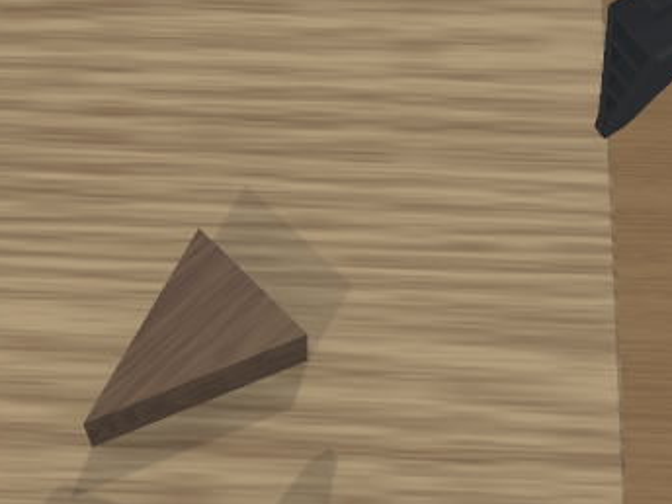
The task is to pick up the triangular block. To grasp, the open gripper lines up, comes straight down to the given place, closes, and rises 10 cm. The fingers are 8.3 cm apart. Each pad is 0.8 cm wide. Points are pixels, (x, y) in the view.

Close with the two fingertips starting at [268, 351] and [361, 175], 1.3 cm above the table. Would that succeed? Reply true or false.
false
